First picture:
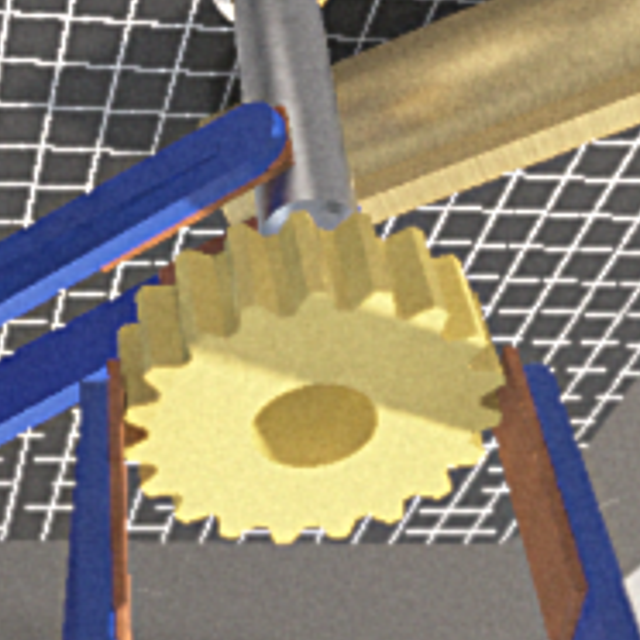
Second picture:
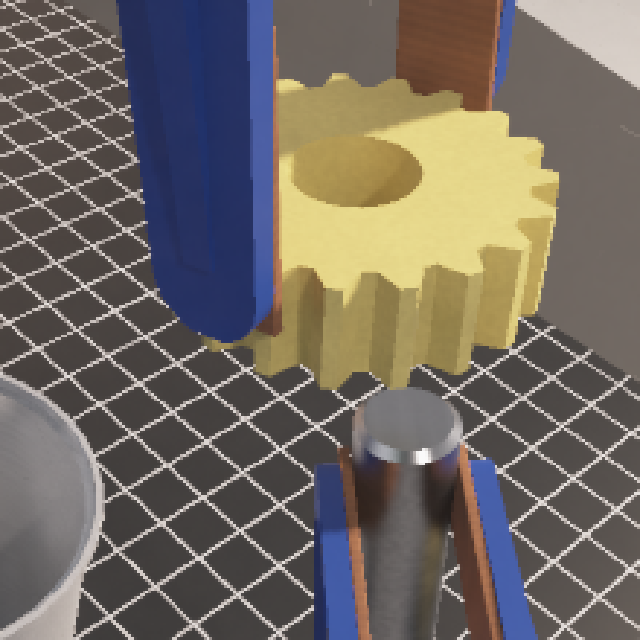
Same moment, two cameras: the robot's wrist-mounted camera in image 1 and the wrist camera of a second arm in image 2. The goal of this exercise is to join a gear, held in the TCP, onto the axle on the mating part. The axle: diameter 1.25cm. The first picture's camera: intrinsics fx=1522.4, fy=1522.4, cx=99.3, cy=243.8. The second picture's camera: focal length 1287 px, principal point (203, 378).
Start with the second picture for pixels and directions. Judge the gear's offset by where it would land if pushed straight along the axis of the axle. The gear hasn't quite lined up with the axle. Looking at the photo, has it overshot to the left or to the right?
It has overshot to the left.
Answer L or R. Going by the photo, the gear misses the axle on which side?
L
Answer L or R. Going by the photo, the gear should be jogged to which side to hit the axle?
R
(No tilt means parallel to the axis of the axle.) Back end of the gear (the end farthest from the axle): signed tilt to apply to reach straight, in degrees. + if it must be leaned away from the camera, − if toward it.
-3°
